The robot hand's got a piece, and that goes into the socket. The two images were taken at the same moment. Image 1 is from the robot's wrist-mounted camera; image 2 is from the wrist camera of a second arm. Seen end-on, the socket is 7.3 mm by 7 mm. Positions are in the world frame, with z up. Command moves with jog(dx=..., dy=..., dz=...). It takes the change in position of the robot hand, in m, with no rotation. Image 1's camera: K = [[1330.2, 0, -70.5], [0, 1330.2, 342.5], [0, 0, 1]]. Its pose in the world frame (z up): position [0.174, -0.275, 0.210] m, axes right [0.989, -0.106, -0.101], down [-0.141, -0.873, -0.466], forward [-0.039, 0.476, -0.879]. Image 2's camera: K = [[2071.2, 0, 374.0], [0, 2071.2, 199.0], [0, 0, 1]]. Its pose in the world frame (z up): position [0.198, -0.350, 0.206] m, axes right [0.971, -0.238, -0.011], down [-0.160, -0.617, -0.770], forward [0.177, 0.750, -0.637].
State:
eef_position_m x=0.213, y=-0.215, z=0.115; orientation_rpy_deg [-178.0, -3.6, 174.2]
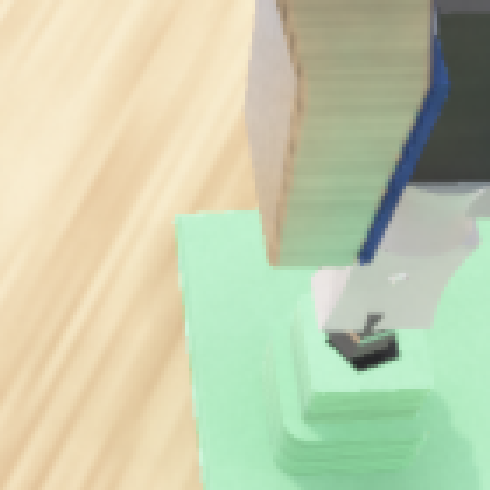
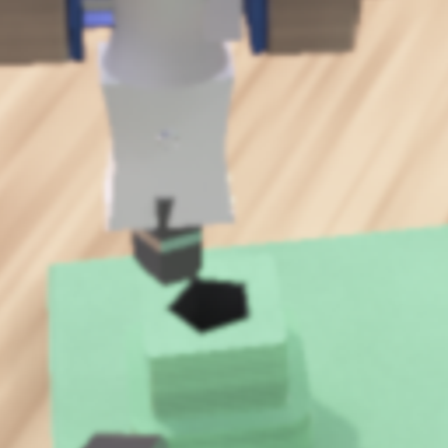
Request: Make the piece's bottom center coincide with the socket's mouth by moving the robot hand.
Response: jog(dx=0.004, dy=0.004, dz=-0.008)

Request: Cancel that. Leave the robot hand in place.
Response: jog(dx=0.000, dy=0.000, dz=0.000)

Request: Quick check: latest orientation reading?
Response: [-178.0, -3.6, 174.2]
